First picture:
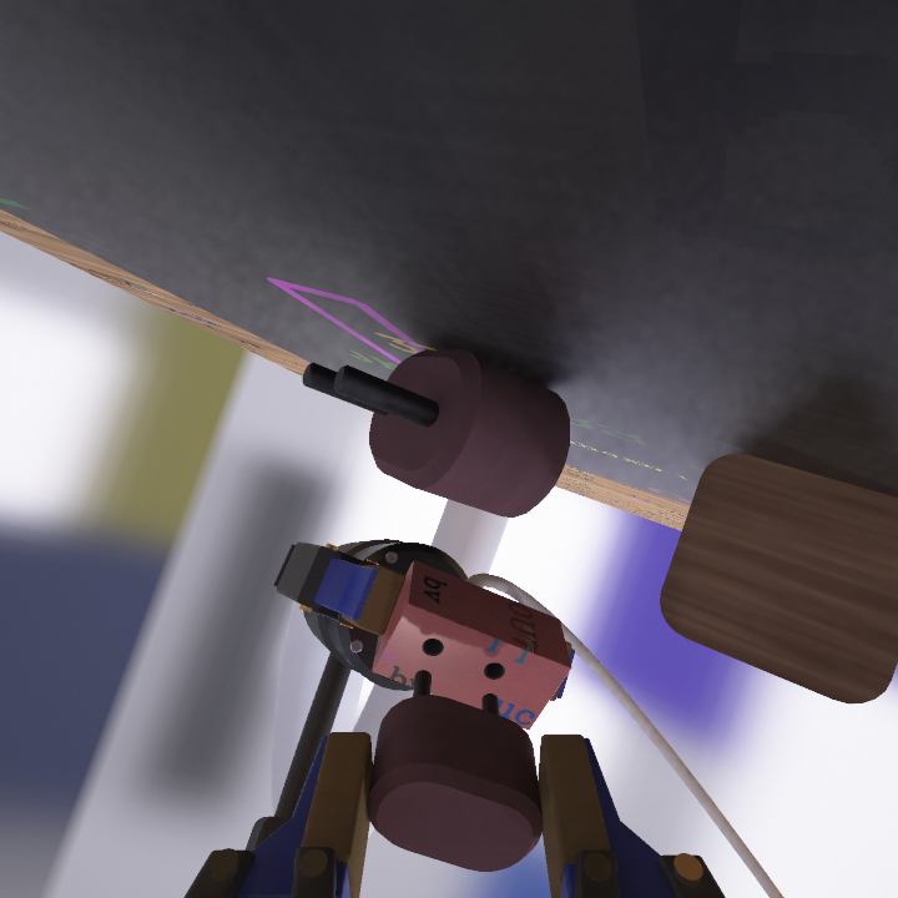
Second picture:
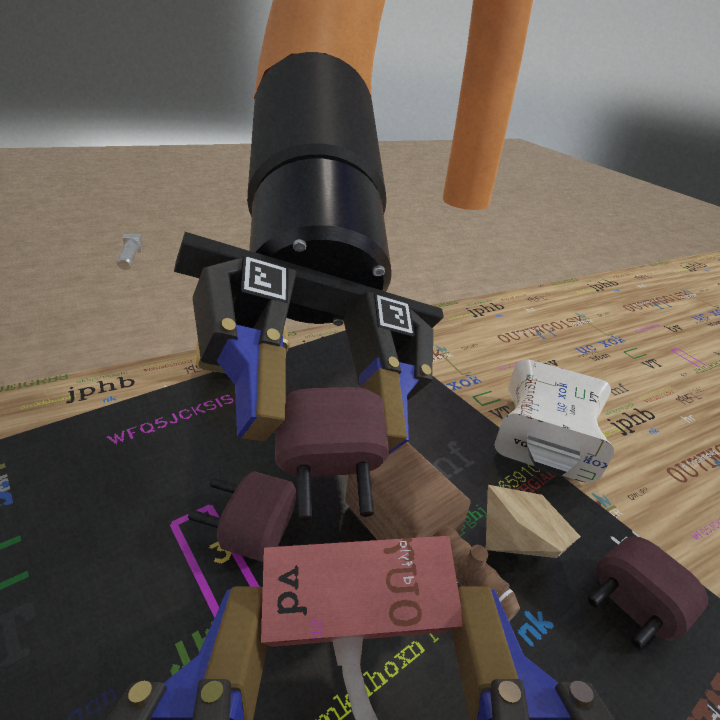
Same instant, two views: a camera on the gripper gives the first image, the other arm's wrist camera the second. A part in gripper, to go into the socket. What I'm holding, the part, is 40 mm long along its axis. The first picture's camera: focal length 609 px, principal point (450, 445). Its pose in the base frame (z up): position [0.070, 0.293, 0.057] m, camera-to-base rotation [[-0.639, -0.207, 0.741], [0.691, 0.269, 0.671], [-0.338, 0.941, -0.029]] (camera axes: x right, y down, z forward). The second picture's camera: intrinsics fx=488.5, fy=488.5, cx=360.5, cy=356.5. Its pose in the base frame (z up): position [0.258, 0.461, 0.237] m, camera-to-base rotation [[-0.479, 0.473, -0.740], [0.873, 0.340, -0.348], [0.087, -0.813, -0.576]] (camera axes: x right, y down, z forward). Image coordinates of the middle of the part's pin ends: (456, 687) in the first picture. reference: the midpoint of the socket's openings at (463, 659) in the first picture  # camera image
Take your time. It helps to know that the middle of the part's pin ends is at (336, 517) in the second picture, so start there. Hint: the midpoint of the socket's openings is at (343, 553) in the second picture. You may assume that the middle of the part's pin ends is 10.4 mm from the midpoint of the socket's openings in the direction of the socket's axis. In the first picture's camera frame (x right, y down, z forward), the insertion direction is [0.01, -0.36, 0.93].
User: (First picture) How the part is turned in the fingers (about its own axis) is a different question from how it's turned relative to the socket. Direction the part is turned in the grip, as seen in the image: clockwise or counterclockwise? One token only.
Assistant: clockwise

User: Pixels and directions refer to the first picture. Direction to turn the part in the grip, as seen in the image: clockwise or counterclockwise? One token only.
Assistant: counterclockwise

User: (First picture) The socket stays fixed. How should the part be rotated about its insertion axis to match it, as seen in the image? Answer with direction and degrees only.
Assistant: clockwise 2 degrees

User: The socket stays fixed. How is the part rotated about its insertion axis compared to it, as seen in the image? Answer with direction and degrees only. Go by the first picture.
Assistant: counterclockwise 2 degrees

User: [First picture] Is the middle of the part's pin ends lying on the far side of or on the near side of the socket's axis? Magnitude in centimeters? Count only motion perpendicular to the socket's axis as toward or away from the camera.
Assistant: 0.02 cm to the far side

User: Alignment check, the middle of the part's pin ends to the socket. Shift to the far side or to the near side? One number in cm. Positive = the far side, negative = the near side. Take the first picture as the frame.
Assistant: -0.02

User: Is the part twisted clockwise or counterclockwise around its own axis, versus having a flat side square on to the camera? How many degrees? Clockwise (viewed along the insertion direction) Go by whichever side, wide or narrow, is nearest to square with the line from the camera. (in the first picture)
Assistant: 22° clockwise

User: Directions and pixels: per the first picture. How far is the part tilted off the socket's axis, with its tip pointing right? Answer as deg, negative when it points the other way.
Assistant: 0

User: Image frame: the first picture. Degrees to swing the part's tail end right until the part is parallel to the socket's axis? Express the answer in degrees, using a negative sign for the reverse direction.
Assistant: 0
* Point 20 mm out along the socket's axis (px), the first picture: (464, 714)
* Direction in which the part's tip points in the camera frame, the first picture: [0.02, -0.35, 0.94]
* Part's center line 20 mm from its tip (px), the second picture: (332, 455)
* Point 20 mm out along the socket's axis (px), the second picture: (339, 486)
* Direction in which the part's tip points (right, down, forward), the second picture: [0.09, 0.84, -0.54]
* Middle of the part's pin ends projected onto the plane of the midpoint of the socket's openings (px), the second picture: (337, 553)
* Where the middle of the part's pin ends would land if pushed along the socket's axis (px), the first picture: (456, 659)

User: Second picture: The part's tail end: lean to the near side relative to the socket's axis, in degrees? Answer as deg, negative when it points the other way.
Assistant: -1
